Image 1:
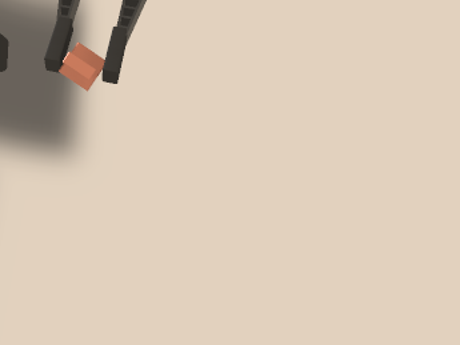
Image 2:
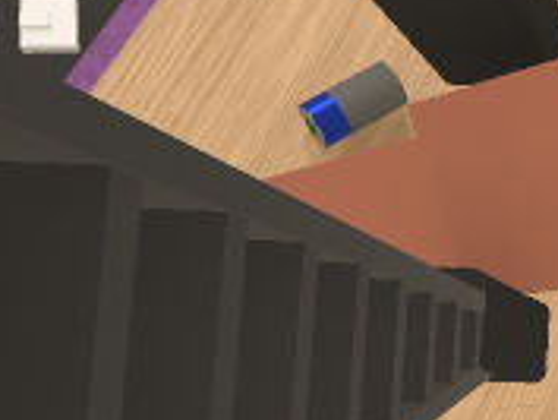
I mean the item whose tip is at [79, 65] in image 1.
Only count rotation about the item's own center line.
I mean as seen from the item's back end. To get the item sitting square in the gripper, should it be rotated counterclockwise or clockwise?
Clockwise
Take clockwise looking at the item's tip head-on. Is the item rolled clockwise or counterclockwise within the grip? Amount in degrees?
Clockwise, 23.2 deg
